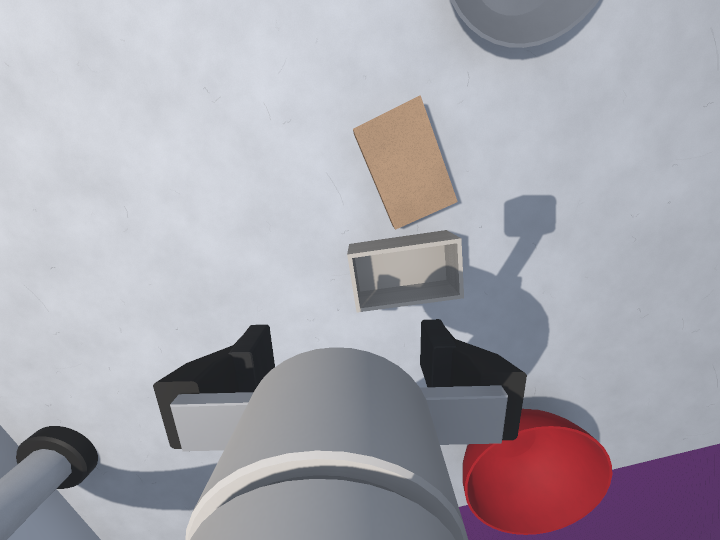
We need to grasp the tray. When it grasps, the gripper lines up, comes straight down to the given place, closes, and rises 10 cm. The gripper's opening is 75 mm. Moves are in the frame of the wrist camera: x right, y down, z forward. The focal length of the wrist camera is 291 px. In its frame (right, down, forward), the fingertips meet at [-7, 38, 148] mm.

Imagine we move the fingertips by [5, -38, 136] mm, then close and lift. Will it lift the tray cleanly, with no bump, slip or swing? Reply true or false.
true

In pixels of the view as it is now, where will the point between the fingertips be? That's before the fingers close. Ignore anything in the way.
[358, 270]

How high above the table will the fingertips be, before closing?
40 mm

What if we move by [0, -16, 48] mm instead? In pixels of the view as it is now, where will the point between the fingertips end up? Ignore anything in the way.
[349, 303]

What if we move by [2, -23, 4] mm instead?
[350, 300]

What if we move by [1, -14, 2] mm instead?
[348, 317]

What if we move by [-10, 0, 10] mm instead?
[328, 340]

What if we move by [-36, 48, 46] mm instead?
[296, 399]

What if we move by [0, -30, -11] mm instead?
[345, 287]

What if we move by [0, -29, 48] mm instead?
[349, 283]

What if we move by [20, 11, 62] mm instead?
[378, 338]
